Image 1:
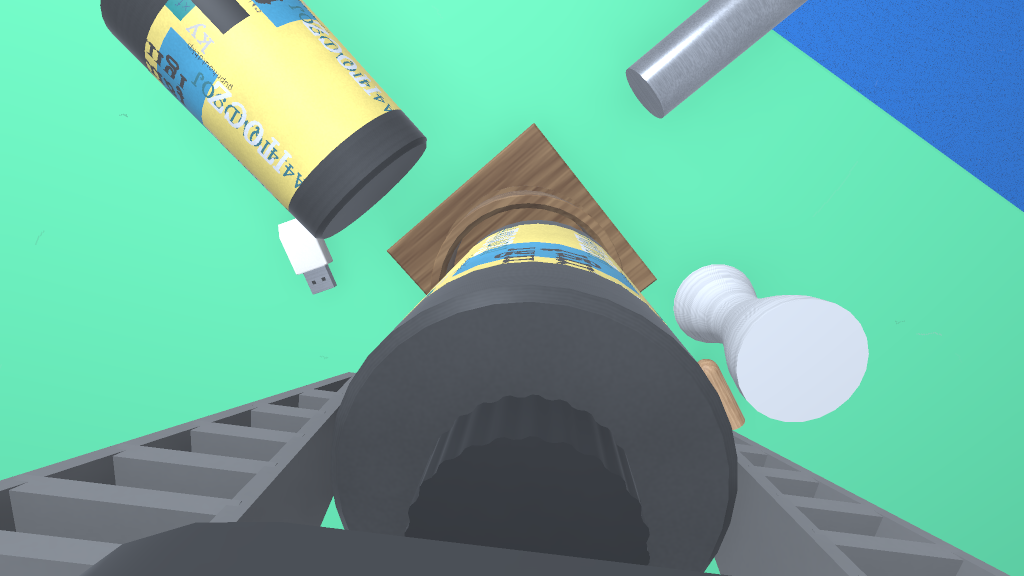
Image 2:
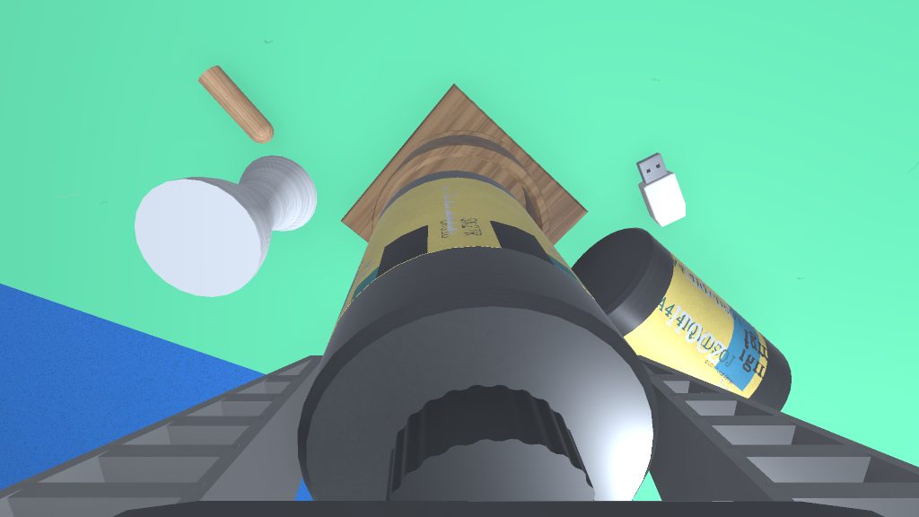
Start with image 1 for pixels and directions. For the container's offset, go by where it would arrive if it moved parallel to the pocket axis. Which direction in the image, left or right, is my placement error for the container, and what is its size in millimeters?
Right, 2.8 mm

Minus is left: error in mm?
2.8 mm

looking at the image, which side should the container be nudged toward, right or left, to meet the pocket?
left

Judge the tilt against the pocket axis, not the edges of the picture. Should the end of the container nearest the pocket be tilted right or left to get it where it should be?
left
